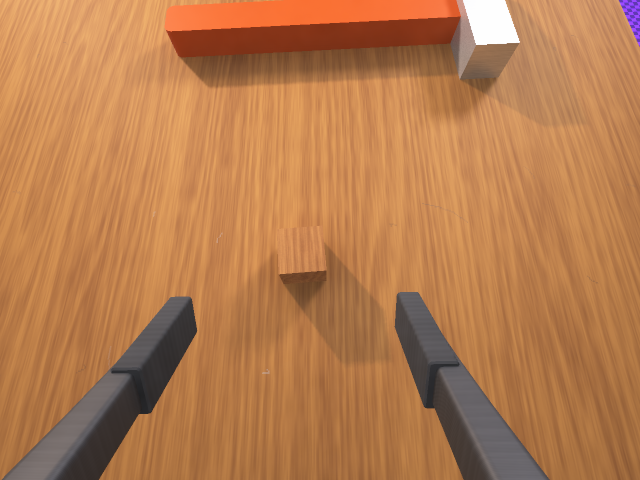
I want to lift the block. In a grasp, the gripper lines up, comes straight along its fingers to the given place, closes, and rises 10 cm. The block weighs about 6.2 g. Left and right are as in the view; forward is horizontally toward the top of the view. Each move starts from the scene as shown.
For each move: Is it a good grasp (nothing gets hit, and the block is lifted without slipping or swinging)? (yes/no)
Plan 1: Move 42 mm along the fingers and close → yes
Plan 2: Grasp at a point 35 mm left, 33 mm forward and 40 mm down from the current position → no
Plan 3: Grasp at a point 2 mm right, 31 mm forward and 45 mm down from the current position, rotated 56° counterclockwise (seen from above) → no
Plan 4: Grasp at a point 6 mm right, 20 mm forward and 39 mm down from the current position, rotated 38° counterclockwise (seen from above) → no
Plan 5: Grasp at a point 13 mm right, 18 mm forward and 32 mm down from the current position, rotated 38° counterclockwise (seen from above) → no
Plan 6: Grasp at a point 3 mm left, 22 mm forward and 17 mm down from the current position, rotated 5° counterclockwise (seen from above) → no
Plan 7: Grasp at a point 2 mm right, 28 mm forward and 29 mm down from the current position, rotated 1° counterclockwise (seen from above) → yes
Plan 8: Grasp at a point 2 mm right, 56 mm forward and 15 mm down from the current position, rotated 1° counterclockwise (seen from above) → no
